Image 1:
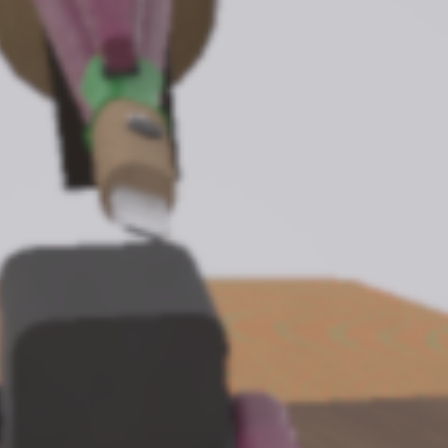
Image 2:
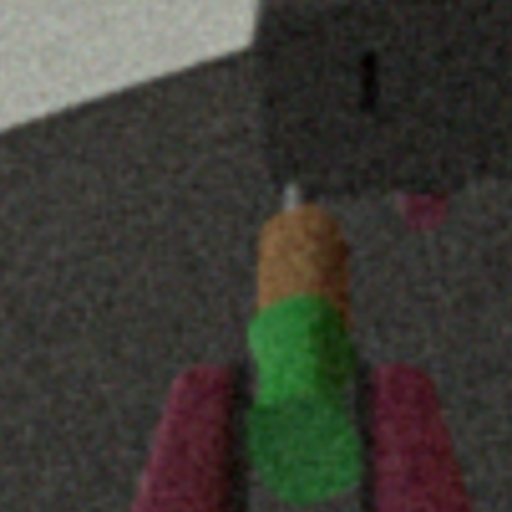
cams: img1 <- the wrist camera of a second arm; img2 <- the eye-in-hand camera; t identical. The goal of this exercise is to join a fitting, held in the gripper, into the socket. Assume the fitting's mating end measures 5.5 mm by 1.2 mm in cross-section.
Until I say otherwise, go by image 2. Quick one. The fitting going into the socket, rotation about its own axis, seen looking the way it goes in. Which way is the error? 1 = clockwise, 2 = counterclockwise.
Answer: 2

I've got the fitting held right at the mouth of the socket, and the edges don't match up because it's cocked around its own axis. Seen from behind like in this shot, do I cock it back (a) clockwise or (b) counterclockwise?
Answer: a

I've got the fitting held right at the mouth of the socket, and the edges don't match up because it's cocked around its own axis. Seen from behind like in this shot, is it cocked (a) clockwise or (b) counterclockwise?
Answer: b

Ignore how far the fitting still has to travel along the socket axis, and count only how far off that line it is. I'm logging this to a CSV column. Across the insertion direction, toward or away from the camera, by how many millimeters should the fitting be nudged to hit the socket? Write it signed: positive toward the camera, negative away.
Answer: 8.0

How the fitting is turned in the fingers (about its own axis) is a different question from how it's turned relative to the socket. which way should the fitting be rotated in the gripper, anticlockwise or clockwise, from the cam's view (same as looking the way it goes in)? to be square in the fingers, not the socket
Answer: clockwise

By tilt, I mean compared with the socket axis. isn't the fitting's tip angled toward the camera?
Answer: yes

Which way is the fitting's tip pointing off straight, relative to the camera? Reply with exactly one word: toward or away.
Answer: toward

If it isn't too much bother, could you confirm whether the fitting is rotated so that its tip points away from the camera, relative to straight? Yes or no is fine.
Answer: No

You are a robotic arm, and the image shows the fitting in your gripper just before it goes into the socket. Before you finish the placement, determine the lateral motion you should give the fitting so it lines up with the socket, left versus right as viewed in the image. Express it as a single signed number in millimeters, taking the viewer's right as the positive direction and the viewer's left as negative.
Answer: +6.3 mm
